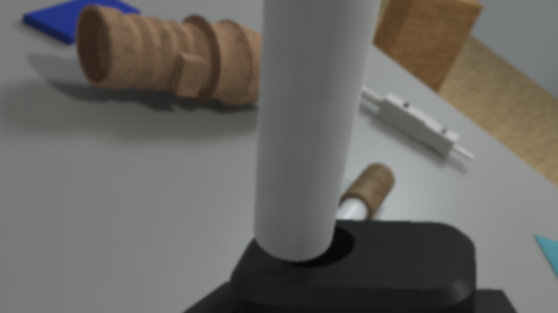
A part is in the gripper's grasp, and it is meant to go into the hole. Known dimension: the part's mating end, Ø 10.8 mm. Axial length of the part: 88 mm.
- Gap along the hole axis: 3.1 mm
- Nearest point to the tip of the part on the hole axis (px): (312, 227)
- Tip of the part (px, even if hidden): (292, 236)

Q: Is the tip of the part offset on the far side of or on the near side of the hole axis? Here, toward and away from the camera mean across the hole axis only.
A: Near side

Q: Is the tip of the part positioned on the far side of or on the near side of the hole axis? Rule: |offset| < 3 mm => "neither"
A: neither

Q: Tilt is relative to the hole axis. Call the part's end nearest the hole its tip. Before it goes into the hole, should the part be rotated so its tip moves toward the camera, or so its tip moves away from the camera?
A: It should be rotated so its tip moves toward the camera.

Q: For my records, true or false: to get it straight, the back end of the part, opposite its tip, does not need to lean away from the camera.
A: False
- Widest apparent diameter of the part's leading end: 63 px
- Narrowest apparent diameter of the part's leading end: 45 px
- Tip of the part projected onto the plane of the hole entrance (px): (296, 254)
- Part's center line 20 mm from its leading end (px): (306, 124)
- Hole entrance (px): (314, 245)
